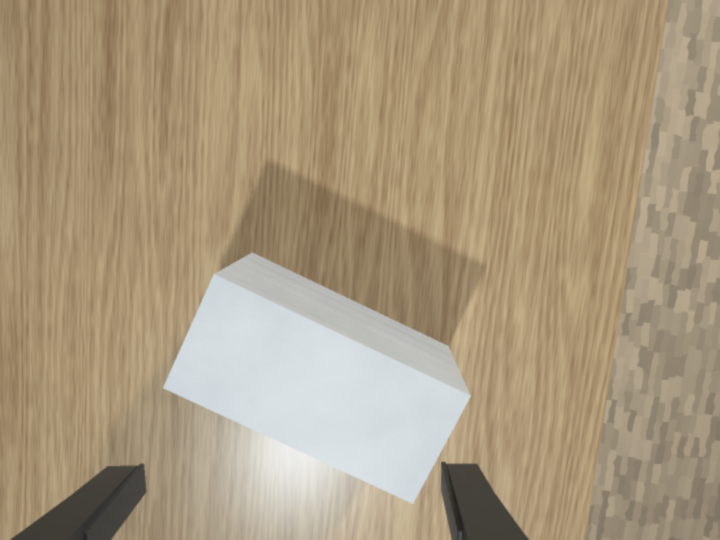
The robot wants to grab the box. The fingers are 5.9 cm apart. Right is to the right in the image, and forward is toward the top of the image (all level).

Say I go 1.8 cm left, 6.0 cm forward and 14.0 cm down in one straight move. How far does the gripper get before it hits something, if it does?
All the way
